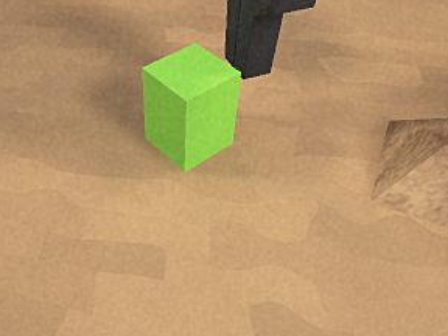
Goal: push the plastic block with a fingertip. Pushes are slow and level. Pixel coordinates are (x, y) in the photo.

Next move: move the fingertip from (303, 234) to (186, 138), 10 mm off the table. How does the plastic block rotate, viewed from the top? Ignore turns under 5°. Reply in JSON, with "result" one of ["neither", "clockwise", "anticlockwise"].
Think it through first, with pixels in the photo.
In the photo, it goes mostly left.
The center of mass is at (189, 107). Projected to the push's height, it's at (189, 122).
The push's line passes below the center of mass.
Pushing left, below the center of mass, turns it clockwise.
Answer: {"result": "clockwise"}
